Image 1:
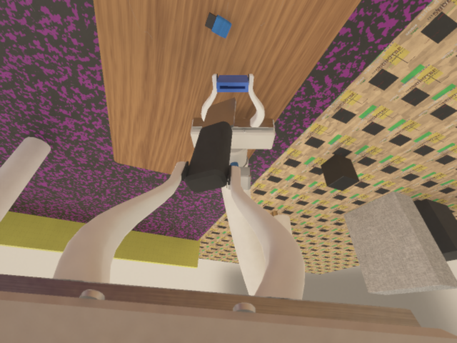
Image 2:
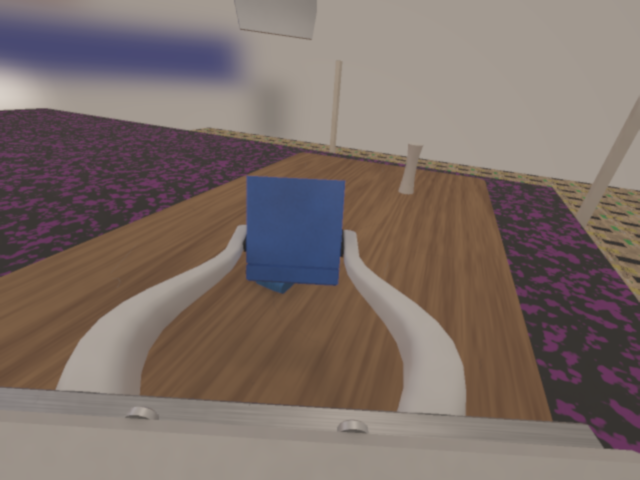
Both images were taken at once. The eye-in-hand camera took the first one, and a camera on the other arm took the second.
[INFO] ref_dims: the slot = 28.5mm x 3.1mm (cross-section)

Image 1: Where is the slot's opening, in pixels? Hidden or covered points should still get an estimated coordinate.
(232, 87)
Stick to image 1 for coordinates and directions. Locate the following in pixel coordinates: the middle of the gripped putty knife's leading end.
(222, 102)
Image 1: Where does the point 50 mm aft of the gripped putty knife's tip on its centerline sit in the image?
(216, 129)
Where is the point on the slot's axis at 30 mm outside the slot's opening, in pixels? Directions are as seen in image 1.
(231, 95)
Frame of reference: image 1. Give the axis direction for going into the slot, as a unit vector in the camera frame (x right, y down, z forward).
[0.05, -0.59, 0.81]
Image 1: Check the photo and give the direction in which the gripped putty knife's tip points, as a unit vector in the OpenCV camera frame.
[0.07, -0.67, 0.74]
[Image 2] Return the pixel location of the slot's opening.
(296, 178)
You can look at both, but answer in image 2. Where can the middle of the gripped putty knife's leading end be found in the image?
(277, 34)
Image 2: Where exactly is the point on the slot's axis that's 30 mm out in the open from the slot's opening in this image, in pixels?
(300, 91)
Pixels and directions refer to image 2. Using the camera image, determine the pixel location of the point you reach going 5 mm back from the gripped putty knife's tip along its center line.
(277, 17)
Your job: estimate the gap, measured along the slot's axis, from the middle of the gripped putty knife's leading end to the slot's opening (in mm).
47.0 mm
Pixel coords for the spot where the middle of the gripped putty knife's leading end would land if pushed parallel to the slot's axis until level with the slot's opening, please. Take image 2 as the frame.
(274, 177)
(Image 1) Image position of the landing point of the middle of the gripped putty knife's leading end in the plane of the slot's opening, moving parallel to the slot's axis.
(225, 88)
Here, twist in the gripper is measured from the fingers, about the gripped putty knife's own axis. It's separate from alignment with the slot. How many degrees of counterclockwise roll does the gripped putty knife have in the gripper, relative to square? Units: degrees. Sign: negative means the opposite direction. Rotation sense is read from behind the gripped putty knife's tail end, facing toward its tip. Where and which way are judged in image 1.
25
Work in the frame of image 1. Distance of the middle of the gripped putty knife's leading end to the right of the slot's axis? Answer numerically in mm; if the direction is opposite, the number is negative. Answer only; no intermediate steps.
-8.2
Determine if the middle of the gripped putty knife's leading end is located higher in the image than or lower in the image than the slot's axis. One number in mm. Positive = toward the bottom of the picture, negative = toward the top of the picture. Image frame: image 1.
1.5
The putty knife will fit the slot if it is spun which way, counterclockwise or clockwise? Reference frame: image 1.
clockwise
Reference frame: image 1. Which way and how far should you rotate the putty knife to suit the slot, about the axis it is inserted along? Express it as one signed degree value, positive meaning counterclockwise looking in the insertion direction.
-20°
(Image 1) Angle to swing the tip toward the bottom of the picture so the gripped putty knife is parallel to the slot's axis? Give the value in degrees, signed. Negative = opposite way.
6
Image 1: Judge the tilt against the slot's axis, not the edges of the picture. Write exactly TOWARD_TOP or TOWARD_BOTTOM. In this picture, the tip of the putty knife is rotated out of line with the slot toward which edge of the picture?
TOWARD_TOP
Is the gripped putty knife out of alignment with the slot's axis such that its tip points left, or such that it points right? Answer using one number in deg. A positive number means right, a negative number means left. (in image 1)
2
